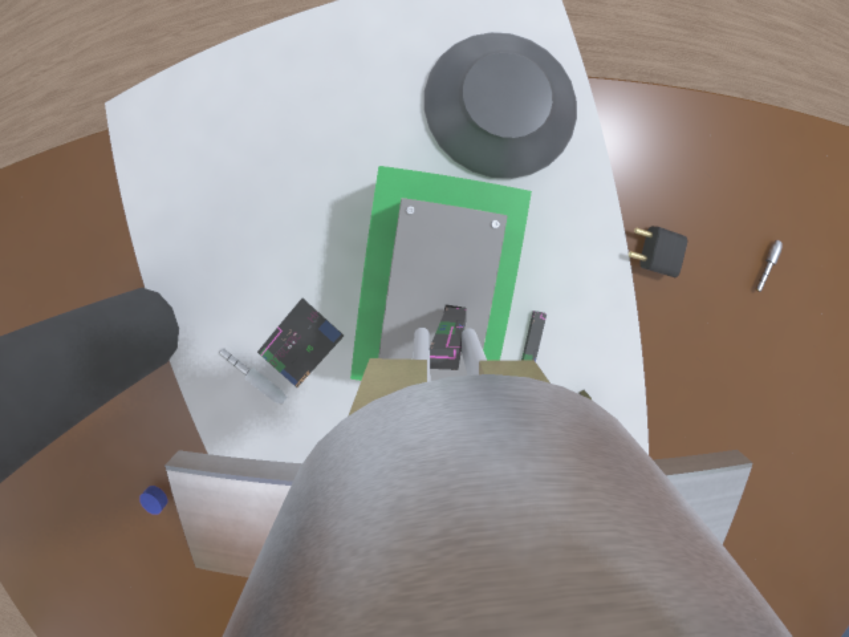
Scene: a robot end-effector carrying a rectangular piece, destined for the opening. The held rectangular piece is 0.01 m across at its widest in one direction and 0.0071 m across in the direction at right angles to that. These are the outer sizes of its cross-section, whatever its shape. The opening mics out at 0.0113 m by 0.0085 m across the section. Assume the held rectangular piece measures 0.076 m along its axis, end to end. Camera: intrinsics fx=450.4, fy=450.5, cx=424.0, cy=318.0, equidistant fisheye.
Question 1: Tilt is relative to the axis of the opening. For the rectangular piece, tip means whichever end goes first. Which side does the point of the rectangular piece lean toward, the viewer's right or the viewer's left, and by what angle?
The viewer's right, 7°

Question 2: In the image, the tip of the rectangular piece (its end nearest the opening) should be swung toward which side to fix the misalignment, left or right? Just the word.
left

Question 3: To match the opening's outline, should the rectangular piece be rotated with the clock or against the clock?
with

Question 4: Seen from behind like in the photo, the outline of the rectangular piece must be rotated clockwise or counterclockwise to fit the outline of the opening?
clockwise

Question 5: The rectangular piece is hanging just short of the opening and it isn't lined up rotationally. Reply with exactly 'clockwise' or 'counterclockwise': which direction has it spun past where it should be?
counterclockwise

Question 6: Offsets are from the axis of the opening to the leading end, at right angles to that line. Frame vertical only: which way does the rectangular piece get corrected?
Toward the bottom
